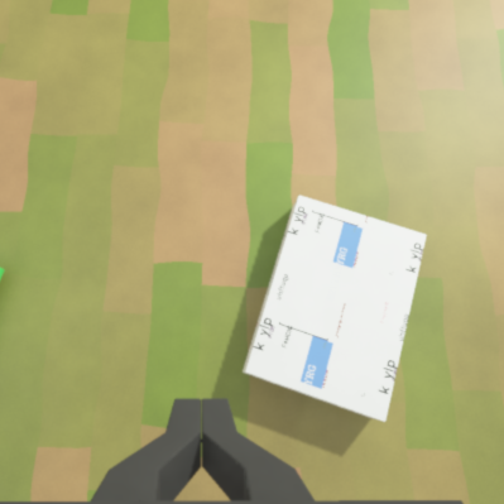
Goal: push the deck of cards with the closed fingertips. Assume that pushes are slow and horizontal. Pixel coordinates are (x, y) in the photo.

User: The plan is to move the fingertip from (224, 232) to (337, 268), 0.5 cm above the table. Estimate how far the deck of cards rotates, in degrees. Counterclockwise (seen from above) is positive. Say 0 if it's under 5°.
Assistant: -27
